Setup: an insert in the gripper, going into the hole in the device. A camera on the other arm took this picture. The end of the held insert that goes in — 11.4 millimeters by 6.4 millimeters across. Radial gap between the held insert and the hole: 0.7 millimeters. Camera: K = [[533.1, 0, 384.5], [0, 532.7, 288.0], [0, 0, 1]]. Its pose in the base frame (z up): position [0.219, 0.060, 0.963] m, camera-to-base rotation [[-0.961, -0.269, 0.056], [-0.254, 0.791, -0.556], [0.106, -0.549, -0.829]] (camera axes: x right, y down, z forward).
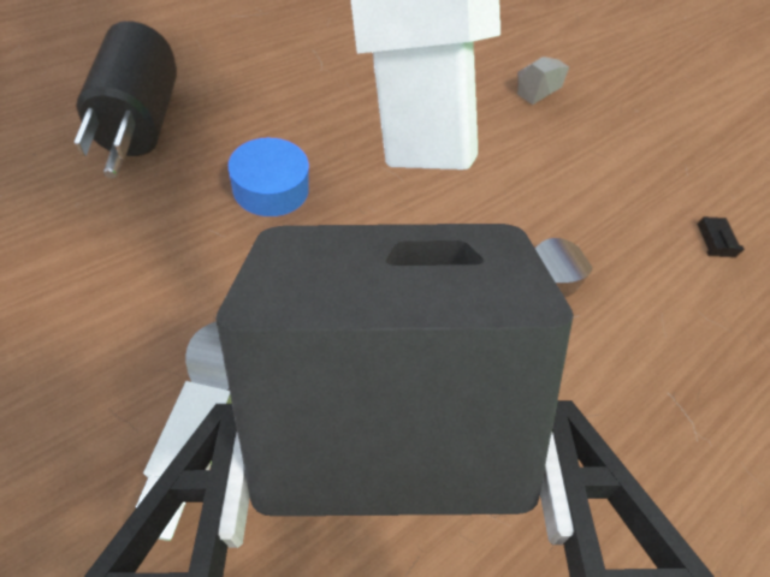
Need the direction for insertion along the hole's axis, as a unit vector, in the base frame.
[-0.22, 0.42, -0.88]
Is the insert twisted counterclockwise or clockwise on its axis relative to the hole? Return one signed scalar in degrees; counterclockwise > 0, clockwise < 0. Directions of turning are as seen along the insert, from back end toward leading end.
-33
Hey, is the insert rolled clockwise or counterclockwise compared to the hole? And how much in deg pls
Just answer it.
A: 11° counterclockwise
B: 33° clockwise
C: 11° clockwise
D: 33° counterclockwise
B
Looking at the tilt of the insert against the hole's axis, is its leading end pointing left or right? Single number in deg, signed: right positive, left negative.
6
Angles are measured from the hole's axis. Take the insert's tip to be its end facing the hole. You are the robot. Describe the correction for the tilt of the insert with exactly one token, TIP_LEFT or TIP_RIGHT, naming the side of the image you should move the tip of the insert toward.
TIP_LEFT
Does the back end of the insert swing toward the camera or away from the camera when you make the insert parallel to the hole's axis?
Toward
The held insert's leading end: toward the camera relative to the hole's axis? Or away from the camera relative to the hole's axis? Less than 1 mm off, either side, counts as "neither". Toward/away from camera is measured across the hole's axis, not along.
neither
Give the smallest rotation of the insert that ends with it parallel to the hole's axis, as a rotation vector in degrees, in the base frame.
[-1, -6, -3]
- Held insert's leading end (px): [436, 161]
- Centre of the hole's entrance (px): [433, 252]
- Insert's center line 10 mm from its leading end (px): [429, 74]
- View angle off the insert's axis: 77°
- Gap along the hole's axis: 12 mm
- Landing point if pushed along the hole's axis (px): [433, 252]
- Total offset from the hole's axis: 0 mm
